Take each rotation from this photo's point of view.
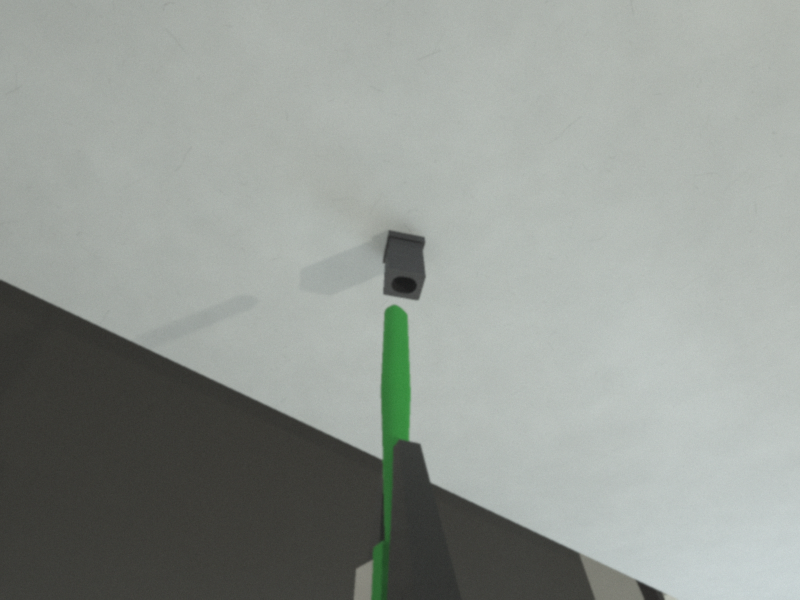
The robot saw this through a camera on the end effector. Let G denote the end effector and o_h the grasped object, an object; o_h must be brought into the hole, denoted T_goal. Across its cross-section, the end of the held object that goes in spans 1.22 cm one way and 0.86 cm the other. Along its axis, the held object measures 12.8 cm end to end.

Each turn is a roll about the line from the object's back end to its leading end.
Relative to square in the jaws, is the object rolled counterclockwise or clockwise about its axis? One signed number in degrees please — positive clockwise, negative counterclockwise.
19

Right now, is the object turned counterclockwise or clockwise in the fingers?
Clockwise
